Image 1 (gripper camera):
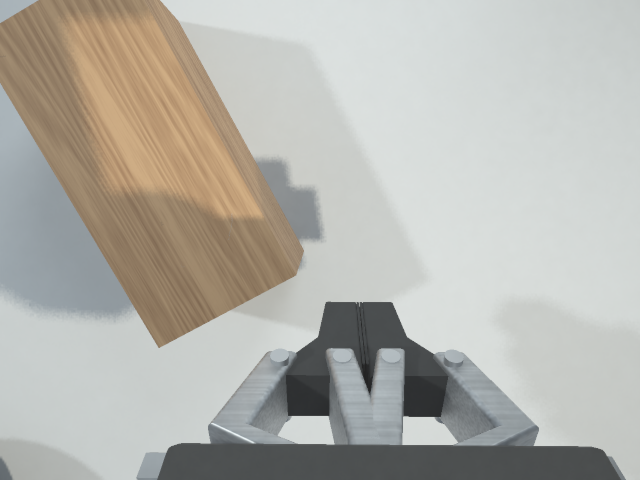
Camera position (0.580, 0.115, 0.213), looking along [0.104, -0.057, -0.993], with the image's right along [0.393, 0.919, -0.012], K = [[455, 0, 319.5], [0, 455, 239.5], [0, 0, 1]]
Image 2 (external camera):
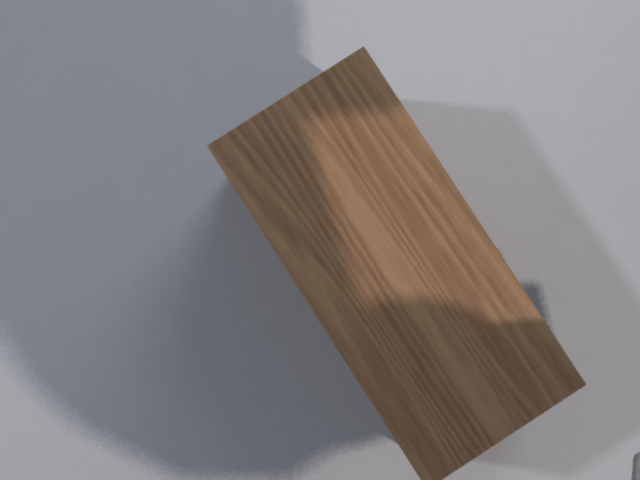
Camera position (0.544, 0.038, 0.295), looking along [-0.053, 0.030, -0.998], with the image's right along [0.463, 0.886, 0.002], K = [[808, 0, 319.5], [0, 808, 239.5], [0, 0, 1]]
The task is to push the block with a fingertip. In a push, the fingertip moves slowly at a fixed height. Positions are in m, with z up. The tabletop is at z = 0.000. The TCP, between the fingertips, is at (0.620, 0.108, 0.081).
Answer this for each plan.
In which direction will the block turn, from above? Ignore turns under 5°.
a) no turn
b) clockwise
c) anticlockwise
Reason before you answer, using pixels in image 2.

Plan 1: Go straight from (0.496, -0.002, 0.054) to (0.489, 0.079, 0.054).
Center of mass: (386, 267)
Path: (126, 211) to (356, 65)
Looking along the push, its line passes 0.057 m left of the center of mass.
Pushing on the left turns it clockwise.
Answer: b
